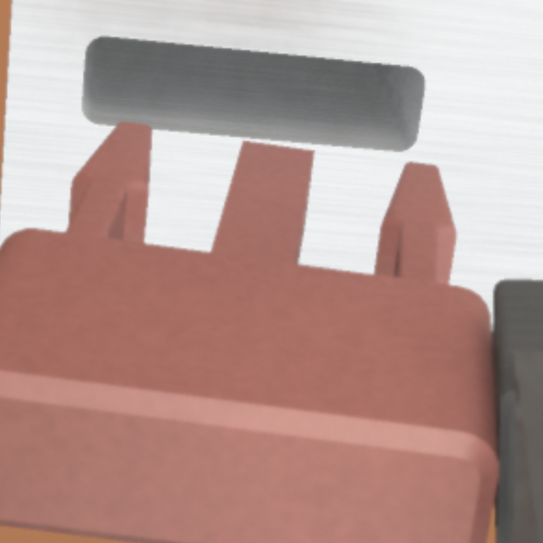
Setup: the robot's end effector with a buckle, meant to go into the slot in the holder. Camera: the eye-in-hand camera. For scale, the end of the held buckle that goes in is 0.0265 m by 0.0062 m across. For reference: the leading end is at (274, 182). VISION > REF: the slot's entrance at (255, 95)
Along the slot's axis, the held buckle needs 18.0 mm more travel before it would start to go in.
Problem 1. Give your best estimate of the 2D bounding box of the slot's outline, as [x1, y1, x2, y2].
[79, 34, 428, 153]

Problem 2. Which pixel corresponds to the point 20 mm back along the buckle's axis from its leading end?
(249, 289)

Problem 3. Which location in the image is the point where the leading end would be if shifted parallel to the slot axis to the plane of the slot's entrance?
(260, 100)

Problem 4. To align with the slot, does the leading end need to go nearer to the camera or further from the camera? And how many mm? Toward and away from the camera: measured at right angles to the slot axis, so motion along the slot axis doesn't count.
0.5 mm nearer

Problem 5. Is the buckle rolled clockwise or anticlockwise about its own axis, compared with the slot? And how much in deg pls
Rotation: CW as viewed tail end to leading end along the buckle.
0°

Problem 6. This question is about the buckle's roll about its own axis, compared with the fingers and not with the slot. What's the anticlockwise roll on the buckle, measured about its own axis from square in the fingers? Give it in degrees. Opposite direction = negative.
-8

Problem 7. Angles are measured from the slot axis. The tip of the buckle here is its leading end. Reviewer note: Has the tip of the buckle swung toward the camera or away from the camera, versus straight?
The tip has swung 3° away from the camera.

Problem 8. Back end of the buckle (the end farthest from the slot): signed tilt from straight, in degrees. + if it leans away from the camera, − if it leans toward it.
-3°

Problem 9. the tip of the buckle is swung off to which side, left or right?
right

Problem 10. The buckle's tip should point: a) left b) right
a

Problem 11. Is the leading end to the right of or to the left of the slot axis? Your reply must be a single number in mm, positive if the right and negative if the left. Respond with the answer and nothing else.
0.4
